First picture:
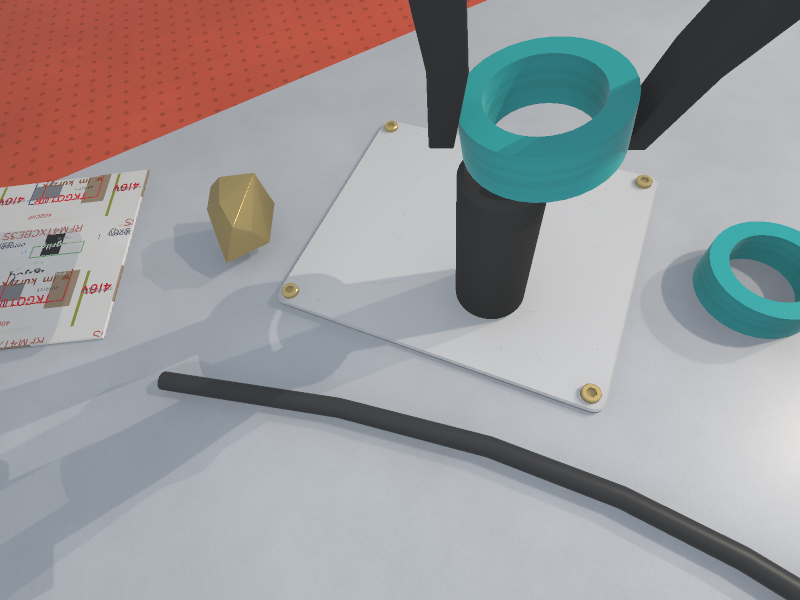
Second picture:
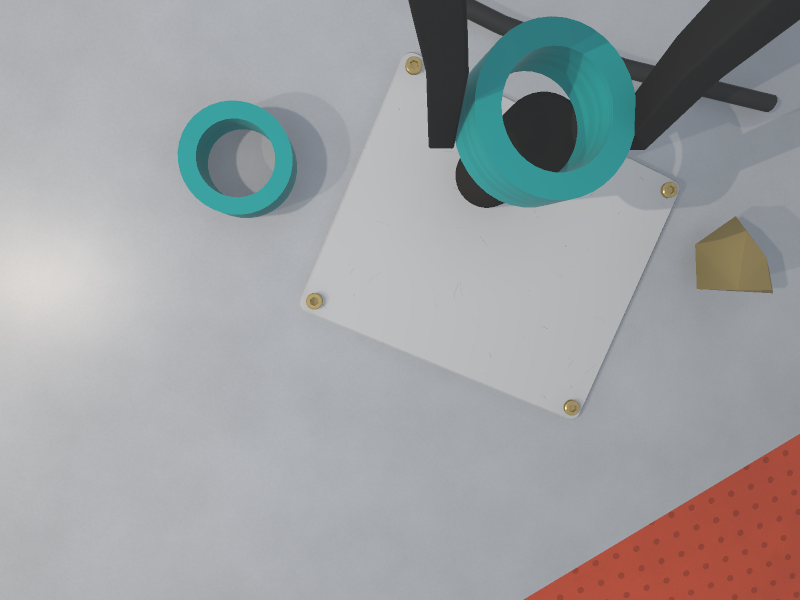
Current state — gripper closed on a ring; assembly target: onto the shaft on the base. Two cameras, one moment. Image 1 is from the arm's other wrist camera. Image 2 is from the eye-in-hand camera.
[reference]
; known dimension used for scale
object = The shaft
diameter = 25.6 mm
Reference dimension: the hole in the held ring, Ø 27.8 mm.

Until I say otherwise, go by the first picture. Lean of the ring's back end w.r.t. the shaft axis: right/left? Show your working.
Leading end at (542, 141)
10 mm back along its center line: (543, 108)
If it were straight, that would be at (548, 107)
The difference has a component of 5.3 px left
At about 4.39 px/mm, that's 5.3 / 4.39 = 1.2 mm
Its back end leans asin(1.2 / 10) = 7° that way, so its leading end points right
So: left
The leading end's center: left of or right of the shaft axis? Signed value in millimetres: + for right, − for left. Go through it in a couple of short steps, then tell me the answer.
Leading end at (542, 141), shaft at (504, 170)
Gap along the axis ≈ 9.1 mm
Pushed straight on, it lands at (536, 167)
Its miss has a component of 31.8 px right
Scale that way ≈ 3.8 px/mm
Offset = 31.8 / 3.8 = 8.4 mm
So: 8.4
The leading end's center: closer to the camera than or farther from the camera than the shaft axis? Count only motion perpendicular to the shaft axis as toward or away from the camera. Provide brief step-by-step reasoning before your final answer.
The first picture: leading end at (542, 141), shaft at (504, 170)
The second picture: leading end at (528, 127), shaft at (547, 137)
Let g be the gap along the axis, d the offset away from the first picture's camera, and s the offset to the right in the first picture
s ≈ 8.4 mm
In the first picture it looks 7.7 mm out along the axis: 0.71 g + 0.7 d - 0.03 s = 7.7
In the second picture it looks -2.7 mm out along the axis: 0.43 g - 0.65 d - 0.63 s = -2.7
Solving: g = 9.2 mm, d = 2.1 mm
So: farther
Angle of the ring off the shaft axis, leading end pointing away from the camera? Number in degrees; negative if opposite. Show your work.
Leading end at (542, 141)
10 mm back along its center line: (543, 108)
If it were straight, that would be at (548, 107)
The difference has a component of 1.2 px closer to the camera
At about 2.84 px/mm, that's 1.2 / 2.84 = 0.4 mm
Its back end leans asin(0.4 / 10) = 2° that way, so its leading end points farther from the camera
So: 2
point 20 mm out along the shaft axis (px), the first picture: (511, 107)
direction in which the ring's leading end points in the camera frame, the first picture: [0.22, 0.49, 0.85]
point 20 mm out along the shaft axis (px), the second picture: (580, 115)
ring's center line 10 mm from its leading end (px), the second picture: (548, 115)
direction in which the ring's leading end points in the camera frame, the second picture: [-0.22, -0.07, 0.97]
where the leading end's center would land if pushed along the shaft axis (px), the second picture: (516, 136)
